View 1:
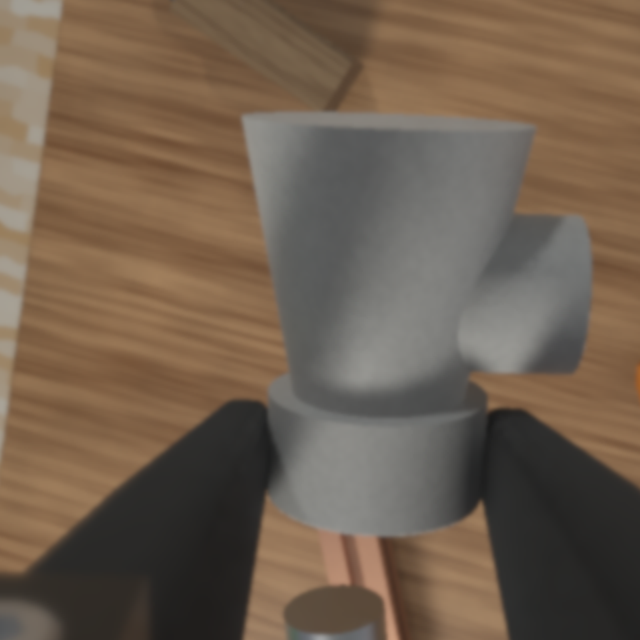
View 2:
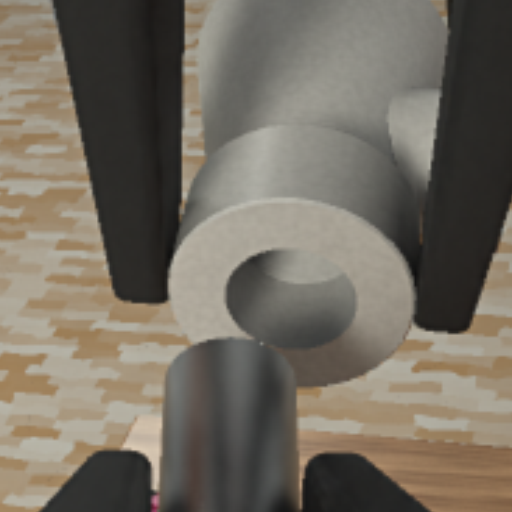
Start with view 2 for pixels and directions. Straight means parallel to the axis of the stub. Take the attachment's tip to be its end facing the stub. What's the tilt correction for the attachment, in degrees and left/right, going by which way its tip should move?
7° right

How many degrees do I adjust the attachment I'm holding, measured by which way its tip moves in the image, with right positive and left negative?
7°

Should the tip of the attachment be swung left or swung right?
It should be swung right.

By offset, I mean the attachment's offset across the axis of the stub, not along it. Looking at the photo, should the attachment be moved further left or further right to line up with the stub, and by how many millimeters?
Further left, 5.5 mm

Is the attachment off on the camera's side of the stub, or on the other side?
the other side

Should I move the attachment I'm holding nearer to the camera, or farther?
I should move it nearer.
